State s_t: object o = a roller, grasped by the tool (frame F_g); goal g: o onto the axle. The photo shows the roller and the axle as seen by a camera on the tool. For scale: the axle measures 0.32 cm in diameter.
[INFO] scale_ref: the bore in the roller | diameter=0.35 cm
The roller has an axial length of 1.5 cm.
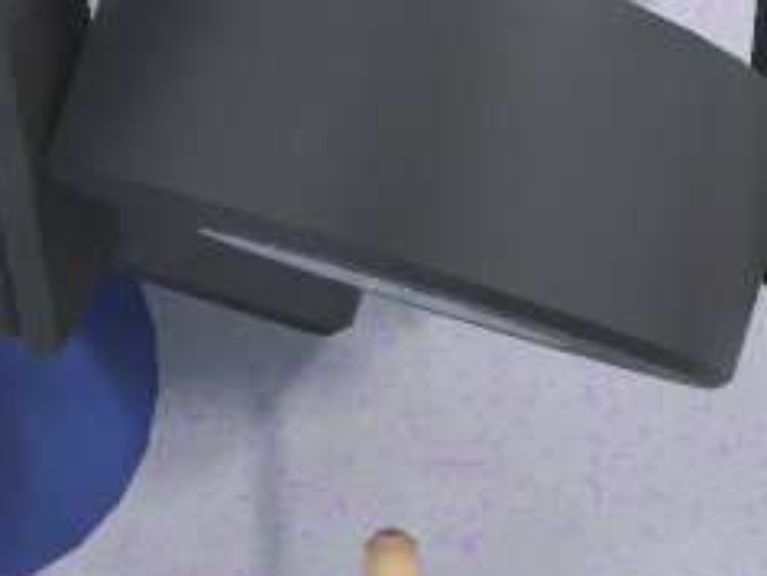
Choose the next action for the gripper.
Swing the roller's back end 19 degrees to the left and 10 degrees nearer to the camera, pivoting on its leading end. Shift the roller 2 mm nearer to the camera. Then guide it straight on.
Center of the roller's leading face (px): (382, 288)
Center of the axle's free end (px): (390, 532)
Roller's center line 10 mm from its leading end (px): (433, 128)
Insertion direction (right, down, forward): [0.02, 0.99, 0.12]
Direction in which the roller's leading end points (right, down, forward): [-0.30, 0.95, -0.05]

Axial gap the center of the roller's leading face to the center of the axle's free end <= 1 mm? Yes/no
No
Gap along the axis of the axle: 14 mm
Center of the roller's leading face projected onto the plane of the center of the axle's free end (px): (388, 520)
